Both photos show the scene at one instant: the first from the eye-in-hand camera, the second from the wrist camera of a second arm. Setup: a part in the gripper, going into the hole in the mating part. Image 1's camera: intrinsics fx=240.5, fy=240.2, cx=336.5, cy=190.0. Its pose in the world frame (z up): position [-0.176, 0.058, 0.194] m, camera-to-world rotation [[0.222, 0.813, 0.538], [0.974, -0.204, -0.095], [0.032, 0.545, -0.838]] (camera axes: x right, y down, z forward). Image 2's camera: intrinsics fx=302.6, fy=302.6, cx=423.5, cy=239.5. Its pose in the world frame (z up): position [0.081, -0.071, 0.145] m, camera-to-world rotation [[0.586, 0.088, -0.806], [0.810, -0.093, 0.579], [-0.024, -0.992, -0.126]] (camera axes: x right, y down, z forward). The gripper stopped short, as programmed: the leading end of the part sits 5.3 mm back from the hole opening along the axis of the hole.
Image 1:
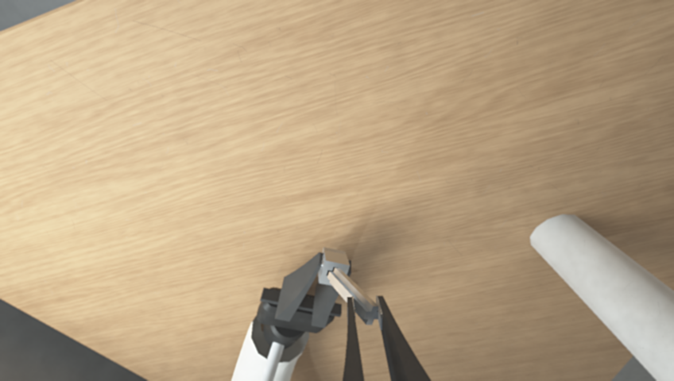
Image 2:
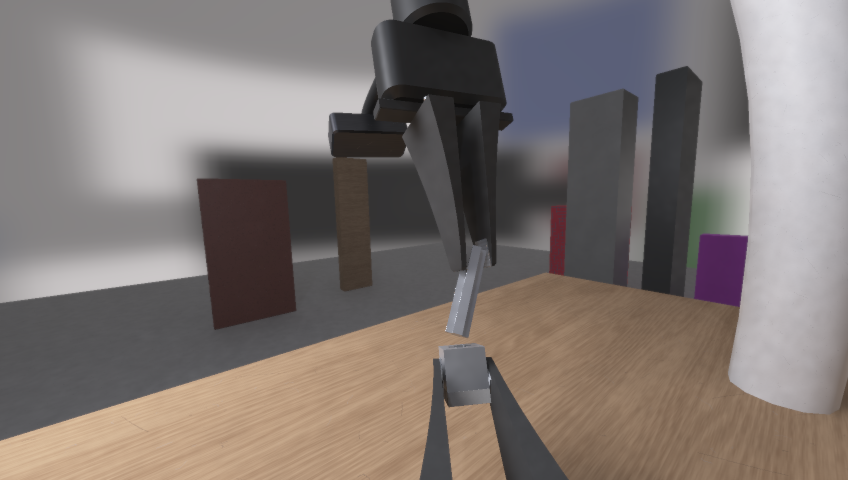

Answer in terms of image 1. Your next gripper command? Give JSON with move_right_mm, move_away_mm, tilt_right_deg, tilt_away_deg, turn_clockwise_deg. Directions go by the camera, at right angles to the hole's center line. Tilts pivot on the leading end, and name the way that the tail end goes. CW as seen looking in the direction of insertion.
{"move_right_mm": -0.2, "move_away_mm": 2.3, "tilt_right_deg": -21, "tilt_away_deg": -4, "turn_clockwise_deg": -7}
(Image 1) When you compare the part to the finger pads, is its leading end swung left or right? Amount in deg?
27 degrees left
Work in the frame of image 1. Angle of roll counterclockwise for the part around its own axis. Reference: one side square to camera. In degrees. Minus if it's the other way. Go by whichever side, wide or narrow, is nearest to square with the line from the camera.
30
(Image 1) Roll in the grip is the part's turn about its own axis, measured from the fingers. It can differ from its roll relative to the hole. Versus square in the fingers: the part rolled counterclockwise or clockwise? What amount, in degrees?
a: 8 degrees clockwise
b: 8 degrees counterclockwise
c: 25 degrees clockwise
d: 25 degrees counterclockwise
c
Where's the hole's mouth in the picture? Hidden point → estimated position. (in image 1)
(334, 274)
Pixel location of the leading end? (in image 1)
(334, 275)
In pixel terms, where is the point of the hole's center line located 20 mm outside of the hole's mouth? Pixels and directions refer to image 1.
(337, 290)
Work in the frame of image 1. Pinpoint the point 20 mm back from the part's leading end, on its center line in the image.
(348, 289)
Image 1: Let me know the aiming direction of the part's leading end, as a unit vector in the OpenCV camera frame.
[-0.47, -0.19, 0.86]
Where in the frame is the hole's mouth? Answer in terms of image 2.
(460, 346)
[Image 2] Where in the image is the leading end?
(456, 334)
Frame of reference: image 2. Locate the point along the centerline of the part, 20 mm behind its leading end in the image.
(465, 296)
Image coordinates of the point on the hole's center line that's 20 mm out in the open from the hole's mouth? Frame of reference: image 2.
(456, 304)
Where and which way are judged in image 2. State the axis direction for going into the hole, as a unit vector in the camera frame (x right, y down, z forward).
[0.08, 0.97, -0.24]
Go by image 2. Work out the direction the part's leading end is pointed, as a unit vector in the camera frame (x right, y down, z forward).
[-0.27, 0.90, -0.35]
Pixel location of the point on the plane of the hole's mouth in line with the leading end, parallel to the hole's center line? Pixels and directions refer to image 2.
(457, 345)
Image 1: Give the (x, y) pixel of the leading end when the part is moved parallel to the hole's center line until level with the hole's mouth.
(334, 271)
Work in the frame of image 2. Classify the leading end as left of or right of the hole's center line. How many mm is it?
1.2 mm left
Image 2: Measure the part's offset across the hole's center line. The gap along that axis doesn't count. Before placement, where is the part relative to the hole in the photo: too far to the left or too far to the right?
It's too far to the left.
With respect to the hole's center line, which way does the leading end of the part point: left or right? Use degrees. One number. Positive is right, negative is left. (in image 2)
-19
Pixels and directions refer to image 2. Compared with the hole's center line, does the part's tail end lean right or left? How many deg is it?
19 degrees right
